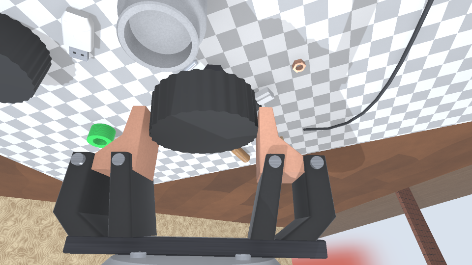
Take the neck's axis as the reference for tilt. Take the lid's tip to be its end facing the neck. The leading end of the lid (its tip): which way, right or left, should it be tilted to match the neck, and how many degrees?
Right, 4°
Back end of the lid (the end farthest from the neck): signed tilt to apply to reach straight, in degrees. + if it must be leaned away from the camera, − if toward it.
-11°
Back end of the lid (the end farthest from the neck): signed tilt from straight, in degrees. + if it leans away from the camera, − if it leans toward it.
11°
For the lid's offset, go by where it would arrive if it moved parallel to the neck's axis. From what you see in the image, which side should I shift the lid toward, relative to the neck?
The left
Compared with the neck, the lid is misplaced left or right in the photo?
Right
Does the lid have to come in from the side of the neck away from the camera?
Yes
